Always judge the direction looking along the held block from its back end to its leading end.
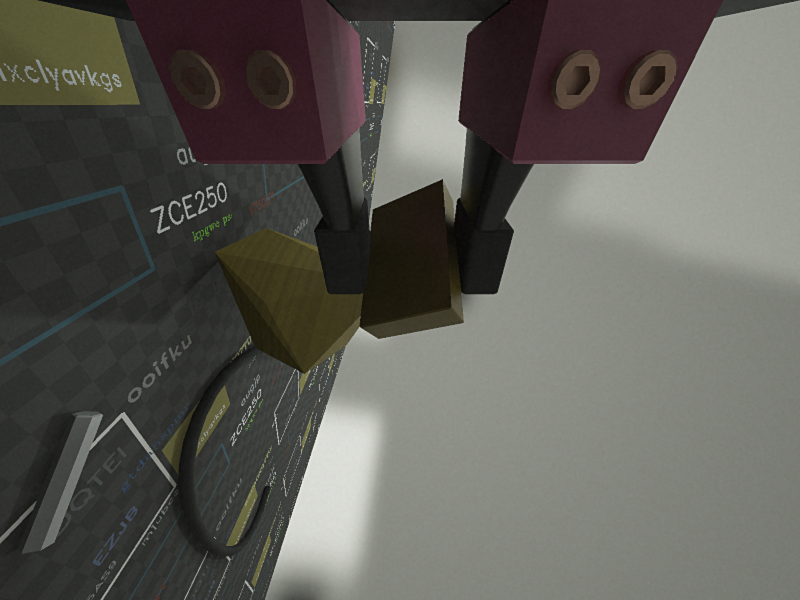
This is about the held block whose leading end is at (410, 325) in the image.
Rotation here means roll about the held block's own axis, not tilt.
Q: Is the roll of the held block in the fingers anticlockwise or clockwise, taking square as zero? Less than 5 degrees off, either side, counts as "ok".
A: Clockwise
